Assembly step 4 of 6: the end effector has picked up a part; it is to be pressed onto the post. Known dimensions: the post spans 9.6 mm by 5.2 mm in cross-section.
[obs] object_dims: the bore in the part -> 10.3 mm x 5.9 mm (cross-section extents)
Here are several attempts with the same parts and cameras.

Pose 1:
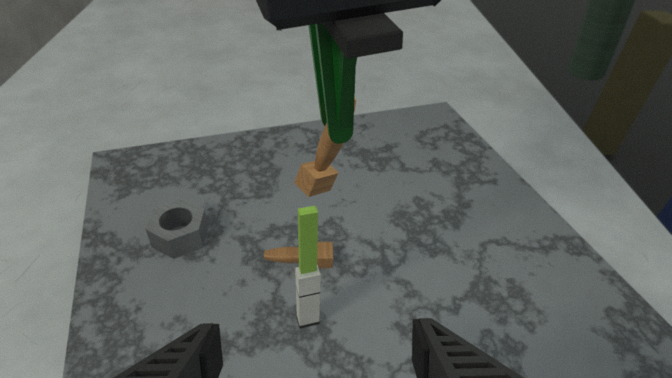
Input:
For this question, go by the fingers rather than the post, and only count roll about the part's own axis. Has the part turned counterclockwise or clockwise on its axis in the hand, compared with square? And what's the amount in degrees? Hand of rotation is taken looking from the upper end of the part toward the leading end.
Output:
counterclockwise, 27°
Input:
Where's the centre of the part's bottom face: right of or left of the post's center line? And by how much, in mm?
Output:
right, 2.2 mm
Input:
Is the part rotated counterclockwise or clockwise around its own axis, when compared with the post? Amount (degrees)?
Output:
counterclockwise, 27°
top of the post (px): [307, 208]

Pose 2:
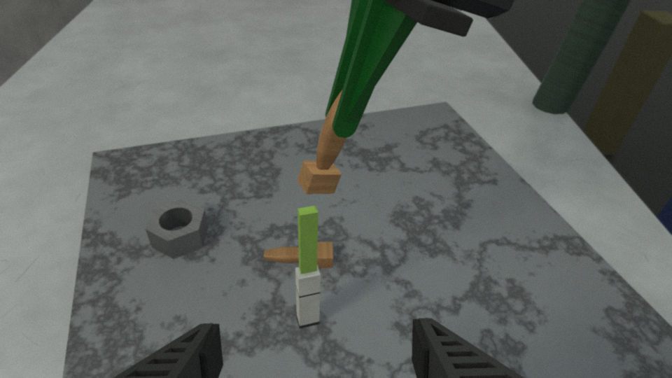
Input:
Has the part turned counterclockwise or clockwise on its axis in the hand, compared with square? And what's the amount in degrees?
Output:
counterclockwise, 10°
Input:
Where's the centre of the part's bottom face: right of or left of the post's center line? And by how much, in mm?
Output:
right, 3.8 mm
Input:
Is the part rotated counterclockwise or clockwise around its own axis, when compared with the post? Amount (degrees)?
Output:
counterclockwise, 10°
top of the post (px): [307, 208]

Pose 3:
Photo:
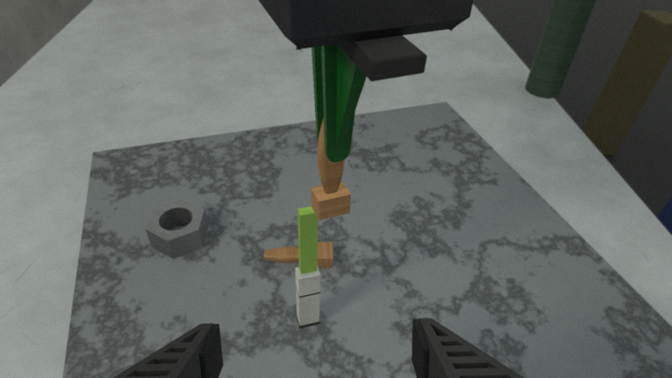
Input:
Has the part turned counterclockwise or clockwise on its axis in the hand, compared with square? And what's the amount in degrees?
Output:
0°
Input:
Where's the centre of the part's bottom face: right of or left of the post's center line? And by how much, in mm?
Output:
right, 11.4 mm
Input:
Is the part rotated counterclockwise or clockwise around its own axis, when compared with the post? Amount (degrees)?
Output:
counterclockwise, 5°
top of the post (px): [307, 208]

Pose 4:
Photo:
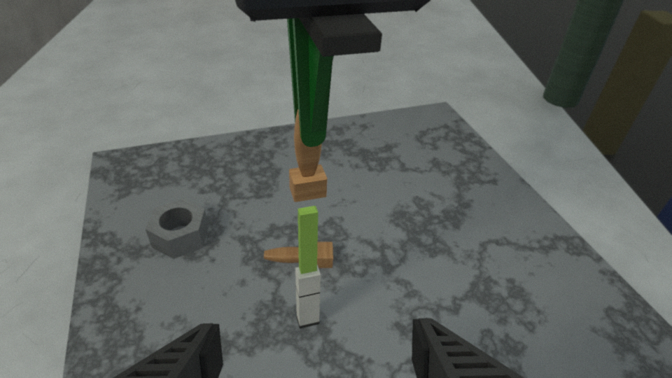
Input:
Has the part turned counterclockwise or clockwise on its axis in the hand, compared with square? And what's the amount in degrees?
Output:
0°
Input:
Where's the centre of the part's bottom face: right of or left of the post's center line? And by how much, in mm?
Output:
0.0 mm
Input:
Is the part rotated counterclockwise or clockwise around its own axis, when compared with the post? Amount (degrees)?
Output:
0°
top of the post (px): [307, 208]

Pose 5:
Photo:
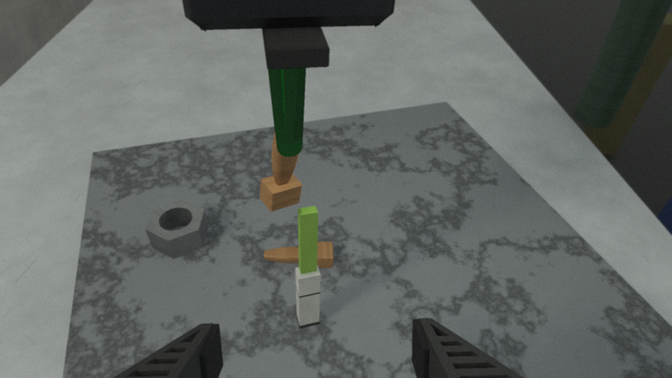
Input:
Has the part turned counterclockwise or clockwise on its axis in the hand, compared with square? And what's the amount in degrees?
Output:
counterclockwise, 25°
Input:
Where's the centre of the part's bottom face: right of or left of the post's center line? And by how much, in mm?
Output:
left, 14.1 mm
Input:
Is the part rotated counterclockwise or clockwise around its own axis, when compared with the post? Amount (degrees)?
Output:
counterclockwise, 19°
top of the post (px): [307, 208]

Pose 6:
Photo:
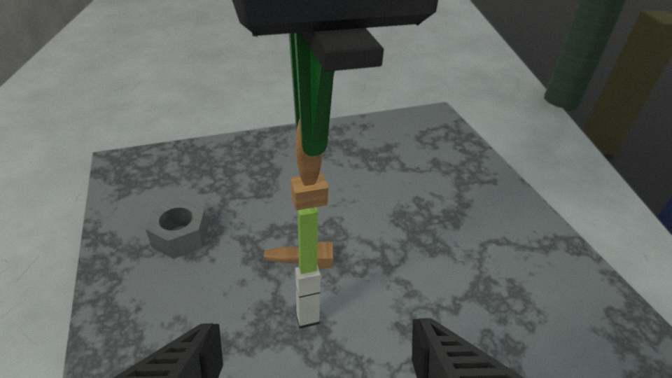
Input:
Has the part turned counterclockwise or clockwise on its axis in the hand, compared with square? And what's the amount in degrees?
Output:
0°
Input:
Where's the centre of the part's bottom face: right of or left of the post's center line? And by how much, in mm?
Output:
right, 0.6 mm
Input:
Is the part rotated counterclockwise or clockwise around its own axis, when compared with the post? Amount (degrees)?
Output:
0°
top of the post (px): [307, 208]

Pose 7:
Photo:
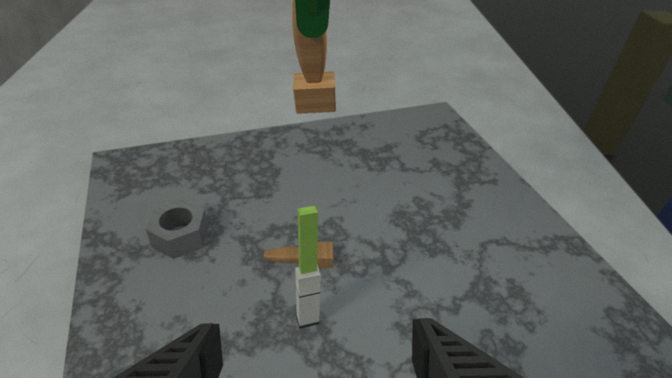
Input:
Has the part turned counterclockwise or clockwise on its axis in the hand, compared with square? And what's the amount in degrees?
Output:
0°
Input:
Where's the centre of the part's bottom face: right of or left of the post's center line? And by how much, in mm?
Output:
right, 3.4 mm
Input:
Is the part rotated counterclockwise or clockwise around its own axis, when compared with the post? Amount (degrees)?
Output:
clockwise, 15°
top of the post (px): [307, 208]

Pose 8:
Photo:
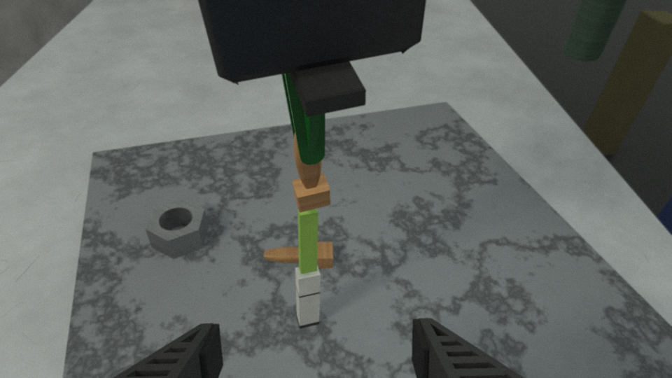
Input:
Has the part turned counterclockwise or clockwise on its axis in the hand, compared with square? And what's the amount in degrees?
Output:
0°
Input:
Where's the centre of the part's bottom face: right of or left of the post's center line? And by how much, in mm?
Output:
right, 2.3 mm
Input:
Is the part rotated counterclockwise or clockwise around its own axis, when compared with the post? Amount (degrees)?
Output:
0°
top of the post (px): [307, 208]
